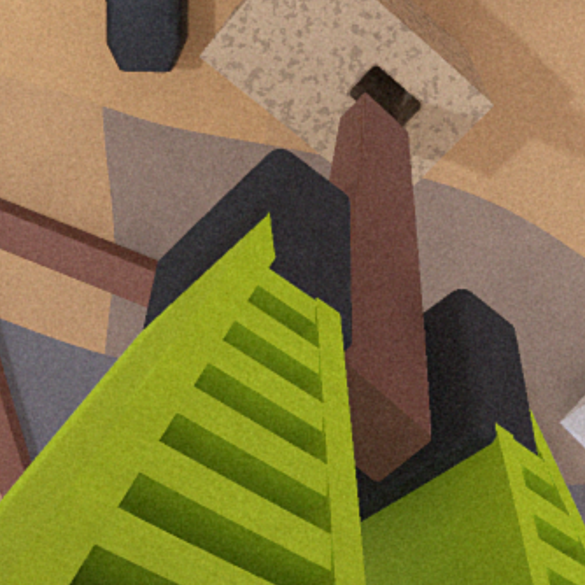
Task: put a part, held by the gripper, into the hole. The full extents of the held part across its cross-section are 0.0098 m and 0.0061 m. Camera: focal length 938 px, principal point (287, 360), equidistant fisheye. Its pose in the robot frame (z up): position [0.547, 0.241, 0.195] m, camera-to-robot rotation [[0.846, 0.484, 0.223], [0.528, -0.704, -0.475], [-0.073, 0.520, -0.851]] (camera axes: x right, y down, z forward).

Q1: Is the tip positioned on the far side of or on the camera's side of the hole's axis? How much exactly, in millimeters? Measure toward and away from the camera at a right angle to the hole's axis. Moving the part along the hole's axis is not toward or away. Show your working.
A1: Tip at (374, 126), hole at (385, 100)
Gap along the axis ≈ 7.3 mm
Pushed straight in, it lands at (373, 113)
Its miss has a component of 12.5 px away from the camera
Scale that way ≈ 5.74 px/mm
Offset = 12.5 / 5.74 = 2.2 mm
So: 2.2 mm to the far side

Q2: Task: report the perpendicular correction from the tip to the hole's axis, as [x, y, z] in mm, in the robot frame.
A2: [0.3, 3.0, 0.0]

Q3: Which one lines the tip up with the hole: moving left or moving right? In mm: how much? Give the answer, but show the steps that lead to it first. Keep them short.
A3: Tip at (374, 126), hole at (385, 100)
Gap along the axis ≈ 7.3 mm
Pushed straight in, it lands at (373, 113)
Its miss has a component of 12.7 px left
Scale that way ≈ 6.02 px/mm
Offset = 12.7 / 6.02 = 2.1 mm
So: 2.1 mm right

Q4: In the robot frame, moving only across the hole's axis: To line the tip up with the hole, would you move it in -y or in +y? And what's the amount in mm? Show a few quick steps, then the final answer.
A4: Move right ≈ 2.1 mm, along [0.79, 0.61, 0.00]
Move away from the camera ≈ -2.2 mm, along [0.61, -0.79, 0.00]
y: 2.1 × 0.61 + -2.2 × -0.79 = 3.0 mm
So: 3.0 mm +y

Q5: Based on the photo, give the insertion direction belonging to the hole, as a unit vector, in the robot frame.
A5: [0.00, 0.00, -1.00]

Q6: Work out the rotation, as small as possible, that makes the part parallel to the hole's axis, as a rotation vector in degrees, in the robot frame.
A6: [1, 2, 0]

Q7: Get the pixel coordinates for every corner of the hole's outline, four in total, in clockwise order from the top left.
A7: (375, 63), (423, 106), (395, 135), (346, 94)

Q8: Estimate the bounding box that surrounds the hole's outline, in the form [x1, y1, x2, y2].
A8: [346, 63, 423, 135]

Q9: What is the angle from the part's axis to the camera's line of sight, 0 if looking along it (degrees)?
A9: 15

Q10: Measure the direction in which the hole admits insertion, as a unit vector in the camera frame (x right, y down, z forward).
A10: [0.07, -0.52, 0.85]

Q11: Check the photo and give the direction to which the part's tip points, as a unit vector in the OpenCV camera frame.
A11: [0.10, -0.49, 0.87]

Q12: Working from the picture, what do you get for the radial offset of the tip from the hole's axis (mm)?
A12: 3.0
